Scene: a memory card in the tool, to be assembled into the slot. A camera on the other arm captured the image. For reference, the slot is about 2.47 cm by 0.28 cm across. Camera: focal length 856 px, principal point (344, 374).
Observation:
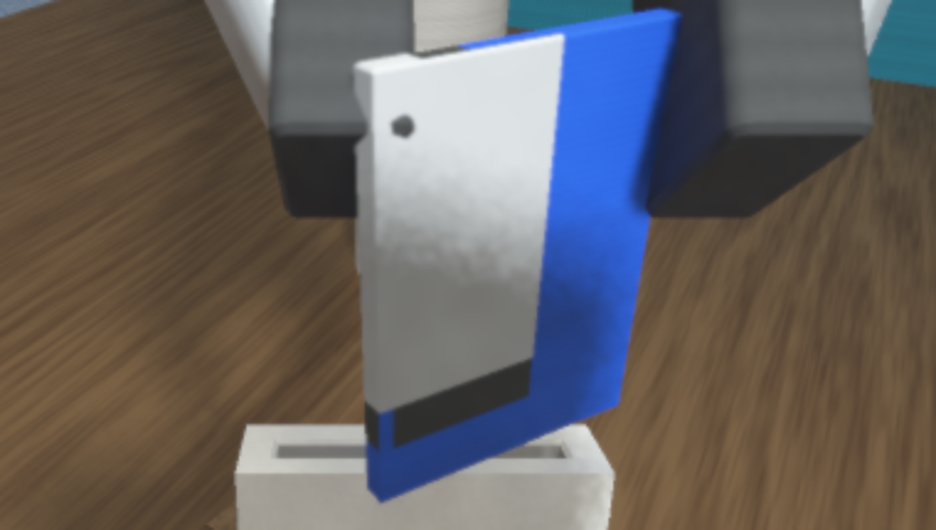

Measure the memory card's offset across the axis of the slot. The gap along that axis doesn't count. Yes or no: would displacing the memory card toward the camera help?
No
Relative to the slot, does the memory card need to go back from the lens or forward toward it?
Back from the lens, 2.1 mm.
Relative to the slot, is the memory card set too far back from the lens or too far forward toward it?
Too far forward toward the lens, 2.1 mm.
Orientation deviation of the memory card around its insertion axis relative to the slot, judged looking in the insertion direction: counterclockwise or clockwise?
counterclockwise
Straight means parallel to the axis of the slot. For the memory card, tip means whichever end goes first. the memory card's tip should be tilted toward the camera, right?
yes
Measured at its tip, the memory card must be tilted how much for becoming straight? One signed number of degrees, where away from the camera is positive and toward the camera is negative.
-11°
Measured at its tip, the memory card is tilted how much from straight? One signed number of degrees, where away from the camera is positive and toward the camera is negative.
+11°
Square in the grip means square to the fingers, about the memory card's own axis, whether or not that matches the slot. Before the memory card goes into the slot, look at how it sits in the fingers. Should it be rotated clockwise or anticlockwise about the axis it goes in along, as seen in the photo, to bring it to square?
It should be rotated clockwise.
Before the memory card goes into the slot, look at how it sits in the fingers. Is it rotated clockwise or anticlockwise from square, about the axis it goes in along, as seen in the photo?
It's rotated anticlockwise from square.
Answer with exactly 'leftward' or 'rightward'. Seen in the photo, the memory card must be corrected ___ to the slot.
leftward
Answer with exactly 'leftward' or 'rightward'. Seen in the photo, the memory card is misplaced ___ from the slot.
rightward
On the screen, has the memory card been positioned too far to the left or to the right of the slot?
It has been positioned too far to the right.
